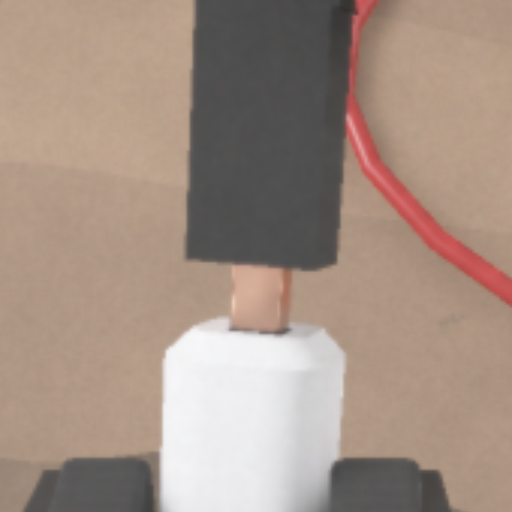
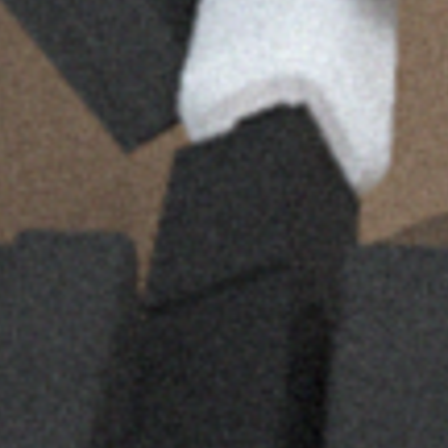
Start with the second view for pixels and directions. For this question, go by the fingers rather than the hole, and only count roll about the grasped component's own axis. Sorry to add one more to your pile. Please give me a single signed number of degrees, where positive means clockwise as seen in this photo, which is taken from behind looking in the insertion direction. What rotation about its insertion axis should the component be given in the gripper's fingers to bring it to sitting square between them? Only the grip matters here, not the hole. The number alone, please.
26
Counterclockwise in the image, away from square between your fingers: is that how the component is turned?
Yes
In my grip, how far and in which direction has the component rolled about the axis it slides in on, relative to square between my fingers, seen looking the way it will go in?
26° counterclockwise
